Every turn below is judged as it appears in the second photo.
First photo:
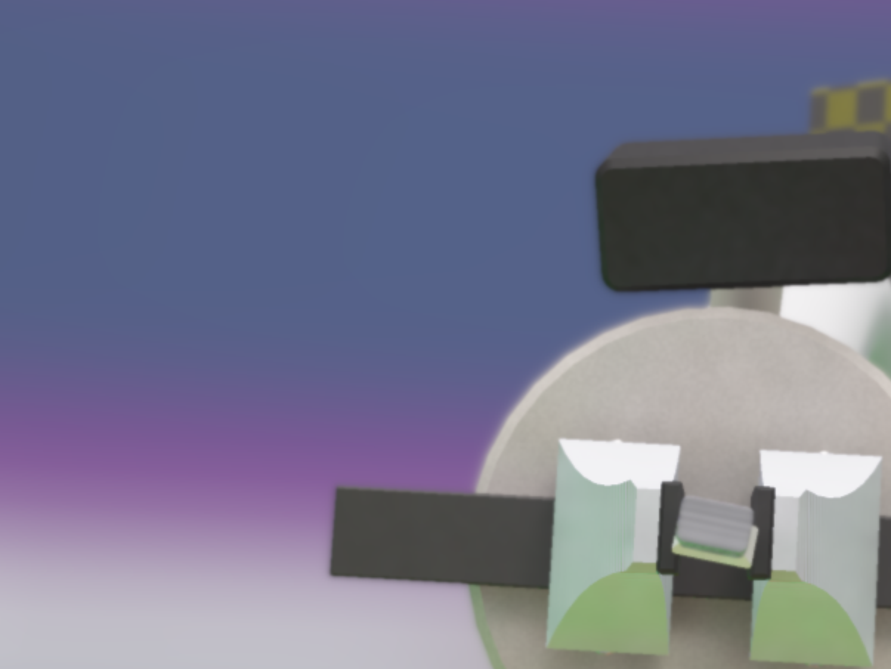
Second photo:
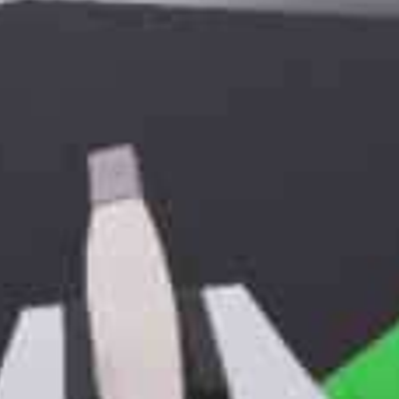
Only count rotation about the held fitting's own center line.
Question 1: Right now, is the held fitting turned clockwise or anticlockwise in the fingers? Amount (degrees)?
Anticlockwise, 8°

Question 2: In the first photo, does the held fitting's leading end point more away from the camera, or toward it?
Toward
